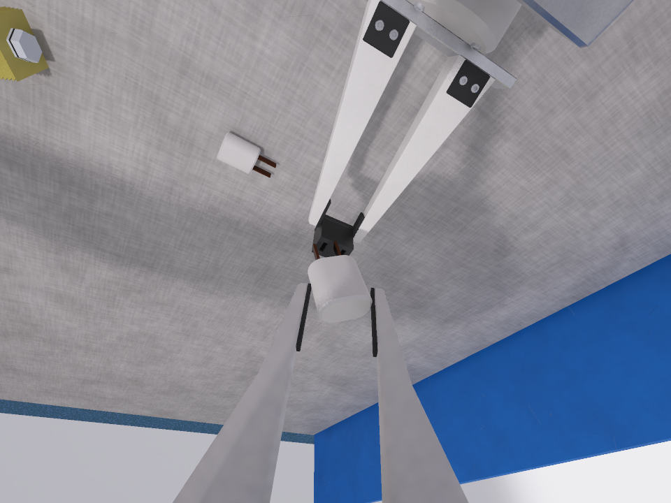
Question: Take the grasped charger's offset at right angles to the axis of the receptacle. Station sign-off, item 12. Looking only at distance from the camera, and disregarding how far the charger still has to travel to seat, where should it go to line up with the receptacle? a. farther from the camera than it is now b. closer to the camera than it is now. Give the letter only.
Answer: a

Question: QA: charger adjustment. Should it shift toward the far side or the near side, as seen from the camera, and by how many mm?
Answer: Far side, 5.1 mm

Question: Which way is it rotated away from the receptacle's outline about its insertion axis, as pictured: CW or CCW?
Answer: CCW

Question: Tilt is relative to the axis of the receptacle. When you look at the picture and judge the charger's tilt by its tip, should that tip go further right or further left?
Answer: The tip should go further right.

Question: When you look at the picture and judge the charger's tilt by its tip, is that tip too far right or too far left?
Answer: The tip is too far left.

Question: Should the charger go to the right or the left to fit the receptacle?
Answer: It should go to the right.
